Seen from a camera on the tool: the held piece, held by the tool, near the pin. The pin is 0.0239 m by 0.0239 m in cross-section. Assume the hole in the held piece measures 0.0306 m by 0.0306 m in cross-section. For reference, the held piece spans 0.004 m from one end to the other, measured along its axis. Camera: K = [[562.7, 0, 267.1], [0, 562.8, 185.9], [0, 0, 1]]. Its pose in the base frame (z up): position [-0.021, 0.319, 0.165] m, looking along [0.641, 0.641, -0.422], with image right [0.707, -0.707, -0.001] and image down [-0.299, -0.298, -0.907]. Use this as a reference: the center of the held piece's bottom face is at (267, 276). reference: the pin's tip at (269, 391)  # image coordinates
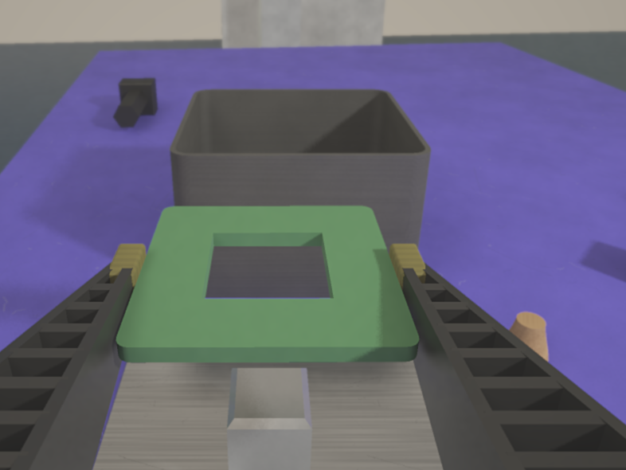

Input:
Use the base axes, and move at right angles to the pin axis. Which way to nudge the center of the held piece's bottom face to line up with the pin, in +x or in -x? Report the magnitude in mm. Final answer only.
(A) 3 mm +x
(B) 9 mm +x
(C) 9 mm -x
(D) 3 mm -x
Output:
A
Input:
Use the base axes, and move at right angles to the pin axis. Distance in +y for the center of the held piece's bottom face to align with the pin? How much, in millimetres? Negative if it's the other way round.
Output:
+3
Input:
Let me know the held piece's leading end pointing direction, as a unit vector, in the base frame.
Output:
[0.00, 0.00, -1.00]
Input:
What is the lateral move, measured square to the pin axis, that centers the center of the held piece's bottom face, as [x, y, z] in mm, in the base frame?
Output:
[3.3, 2.6, 0.0]
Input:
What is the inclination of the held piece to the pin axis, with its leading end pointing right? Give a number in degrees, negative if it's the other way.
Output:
+0.1
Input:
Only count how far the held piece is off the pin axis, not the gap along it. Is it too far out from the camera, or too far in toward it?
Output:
Too far in toward the camera, 4 mm.
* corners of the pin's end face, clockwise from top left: (237, 367), (300, 367), (304, 418), (234, 418)
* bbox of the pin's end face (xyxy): [234, 367, 304, 418]
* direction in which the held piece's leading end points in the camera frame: [0.00, 0.91, 0.42]
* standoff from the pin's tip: 44 mm
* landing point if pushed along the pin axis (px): (267, 402)
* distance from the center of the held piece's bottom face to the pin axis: 4 mm
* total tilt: 0.1°
